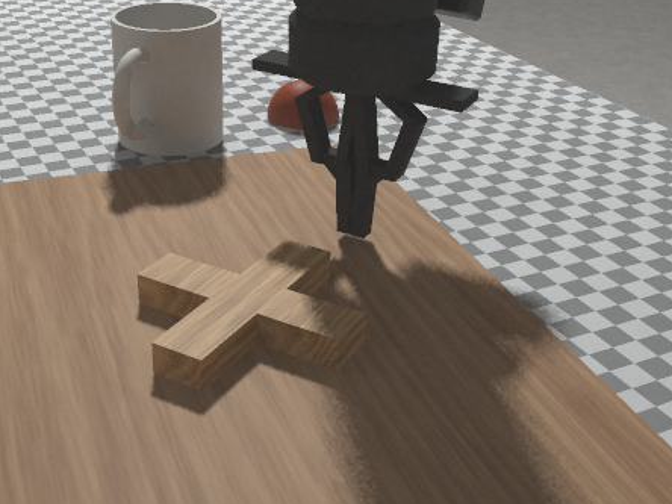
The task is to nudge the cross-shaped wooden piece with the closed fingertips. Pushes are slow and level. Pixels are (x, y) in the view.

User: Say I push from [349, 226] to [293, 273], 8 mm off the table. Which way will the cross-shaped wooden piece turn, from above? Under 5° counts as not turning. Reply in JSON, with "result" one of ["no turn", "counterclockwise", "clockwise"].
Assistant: {"result": "no turn"}
